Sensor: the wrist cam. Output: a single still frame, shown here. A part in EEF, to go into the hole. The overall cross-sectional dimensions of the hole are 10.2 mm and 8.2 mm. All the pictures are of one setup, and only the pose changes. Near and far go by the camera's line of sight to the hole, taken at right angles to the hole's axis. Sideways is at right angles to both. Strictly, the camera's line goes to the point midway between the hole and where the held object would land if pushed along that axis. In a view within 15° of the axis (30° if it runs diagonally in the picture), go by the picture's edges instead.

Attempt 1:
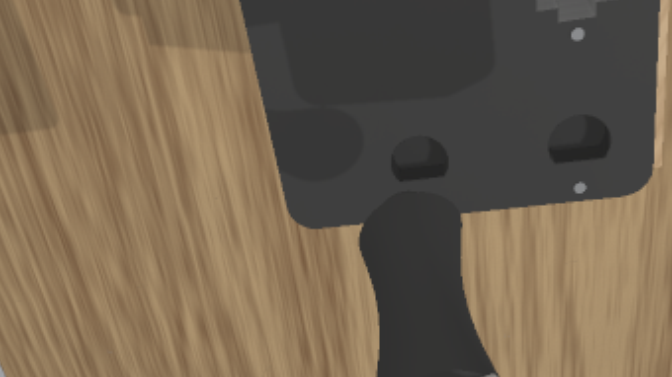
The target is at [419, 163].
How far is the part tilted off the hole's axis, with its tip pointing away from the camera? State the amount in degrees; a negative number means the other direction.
0
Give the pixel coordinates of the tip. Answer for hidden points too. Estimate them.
[407, 216]
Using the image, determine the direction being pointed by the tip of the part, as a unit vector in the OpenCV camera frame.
[0.03, -0.57, 0.82]

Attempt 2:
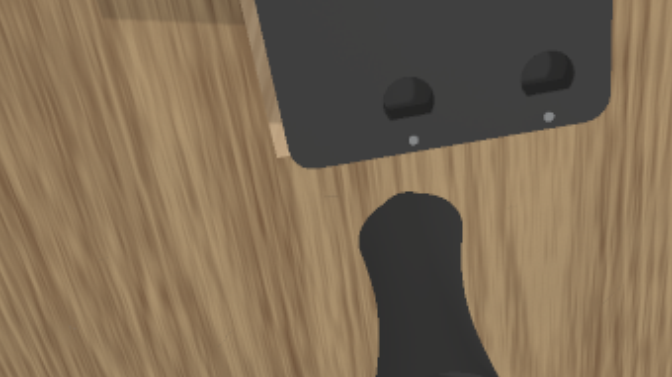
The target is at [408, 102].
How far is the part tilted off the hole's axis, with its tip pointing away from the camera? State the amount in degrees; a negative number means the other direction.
1
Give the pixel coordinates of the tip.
[407, 217]
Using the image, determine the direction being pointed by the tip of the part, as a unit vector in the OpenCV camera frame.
[0.03, -0.57, 0.82]

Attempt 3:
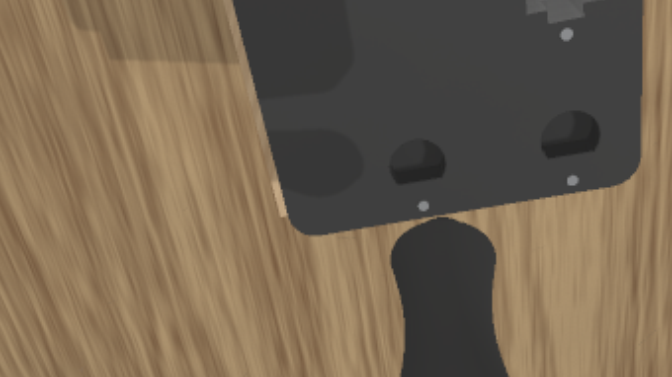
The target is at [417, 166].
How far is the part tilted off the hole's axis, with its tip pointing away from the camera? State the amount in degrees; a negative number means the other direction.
3
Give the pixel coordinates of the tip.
[441, 242]
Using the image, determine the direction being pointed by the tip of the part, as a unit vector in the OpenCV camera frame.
[0.10, -0.53, 0.84]

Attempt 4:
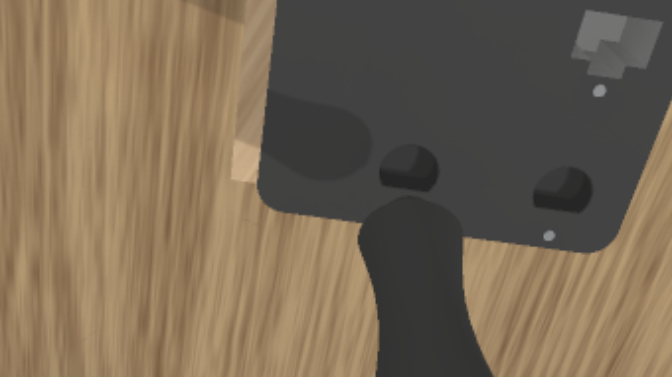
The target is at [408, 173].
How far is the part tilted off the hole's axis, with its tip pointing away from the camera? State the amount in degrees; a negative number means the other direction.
0
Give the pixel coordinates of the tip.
[407, 221]
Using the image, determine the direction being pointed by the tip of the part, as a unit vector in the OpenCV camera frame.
[0.03, -0.57, 0.82]

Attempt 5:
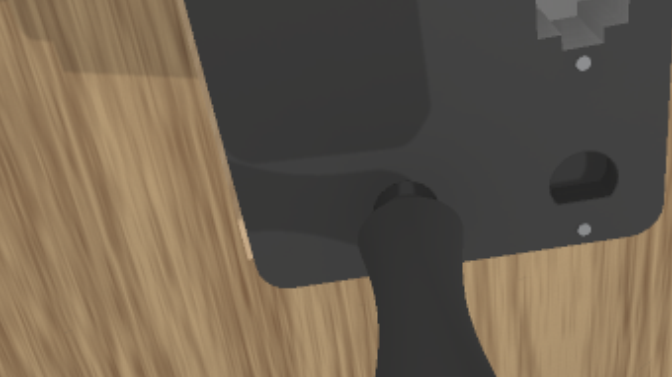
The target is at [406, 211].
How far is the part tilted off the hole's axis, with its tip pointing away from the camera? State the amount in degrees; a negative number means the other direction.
0
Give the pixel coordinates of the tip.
[407, 219]
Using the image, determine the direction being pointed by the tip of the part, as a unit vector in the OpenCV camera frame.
[0.03, -0.57, 0.82]

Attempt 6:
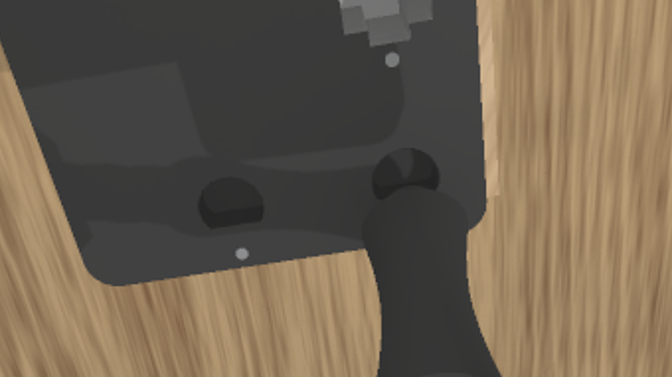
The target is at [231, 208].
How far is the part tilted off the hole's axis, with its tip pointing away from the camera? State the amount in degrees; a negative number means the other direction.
-1
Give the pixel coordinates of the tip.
[411, 211]
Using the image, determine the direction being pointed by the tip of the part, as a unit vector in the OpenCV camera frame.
[0.03, -0.58, 0.81]

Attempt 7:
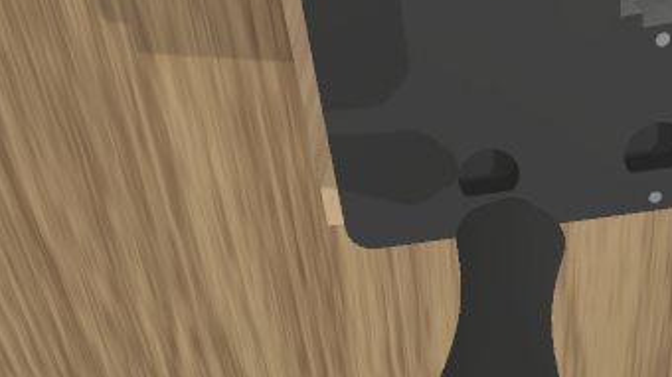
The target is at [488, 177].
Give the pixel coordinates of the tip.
[511, 223]
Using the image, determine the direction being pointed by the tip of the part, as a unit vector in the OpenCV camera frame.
[0.23, -0.56, 0.80]

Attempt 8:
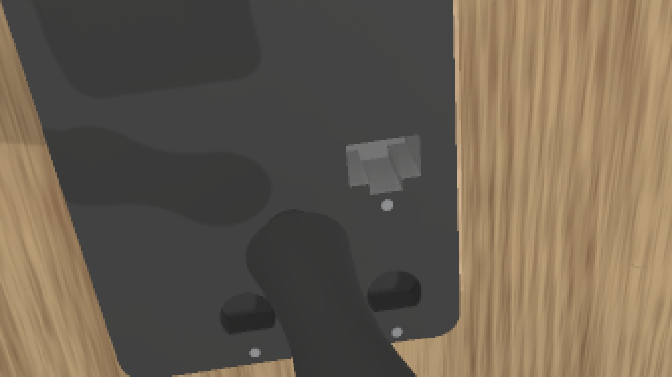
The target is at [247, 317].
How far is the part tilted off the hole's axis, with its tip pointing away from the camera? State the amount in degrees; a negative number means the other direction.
0
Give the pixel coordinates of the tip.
[290, 235]
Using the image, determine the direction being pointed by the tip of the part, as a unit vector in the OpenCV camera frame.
[-0.21, -0.54, 0.82]
